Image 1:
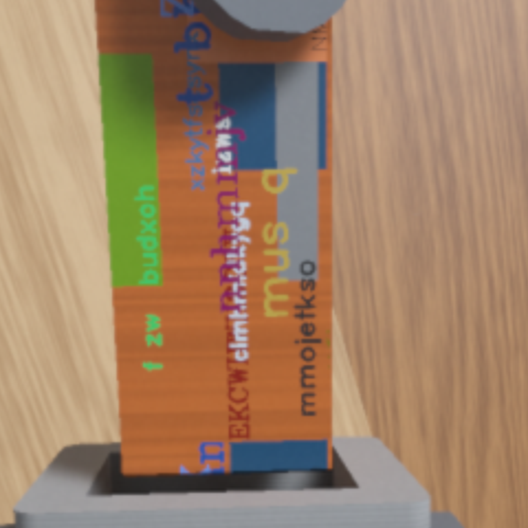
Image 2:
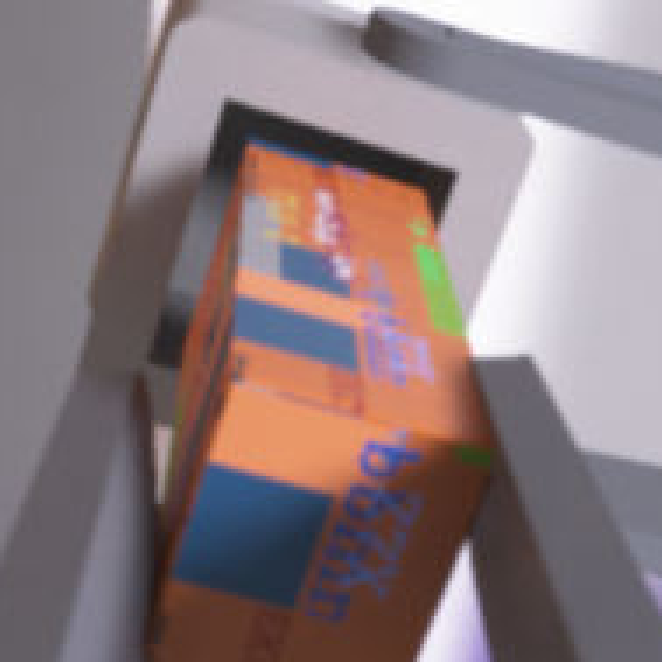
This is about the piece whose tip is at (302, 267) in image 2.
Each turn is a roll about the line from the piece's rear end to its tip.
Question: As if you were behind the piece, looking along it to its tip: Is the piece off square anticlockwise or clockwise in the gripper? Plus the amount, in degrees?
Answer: 20 degrees clockwise
